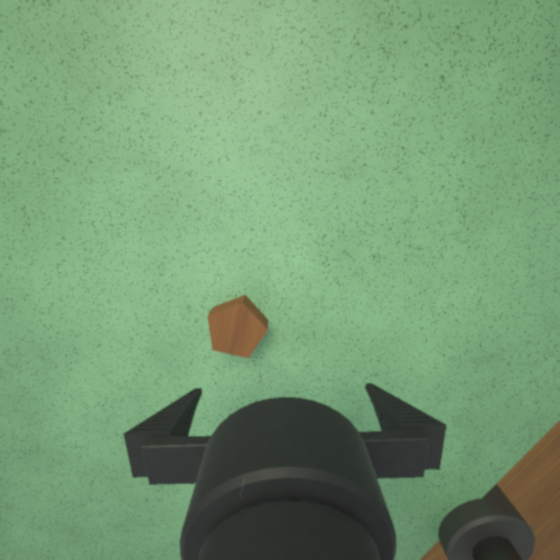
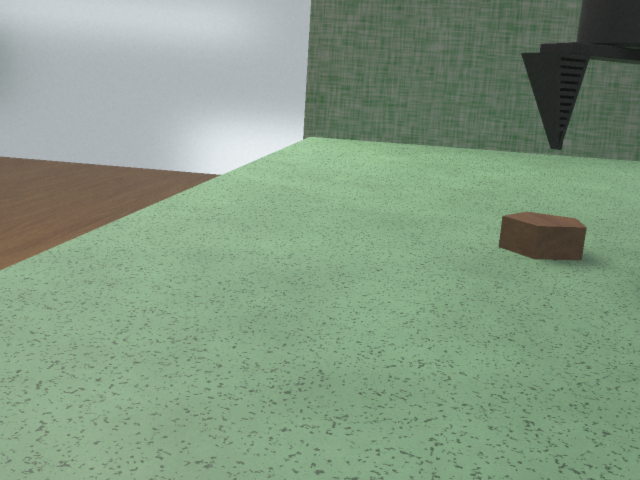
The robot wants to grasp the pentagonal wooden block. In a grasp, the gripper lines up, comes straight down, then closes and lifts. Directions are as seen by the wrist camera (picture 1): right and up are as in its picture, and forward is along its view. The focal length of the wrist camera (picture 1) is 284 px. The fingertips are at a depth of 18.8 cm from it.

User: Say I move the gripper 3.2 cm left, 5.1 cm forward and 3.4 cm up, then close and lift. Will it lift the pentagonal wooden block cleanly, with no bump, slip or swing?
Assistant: Yes
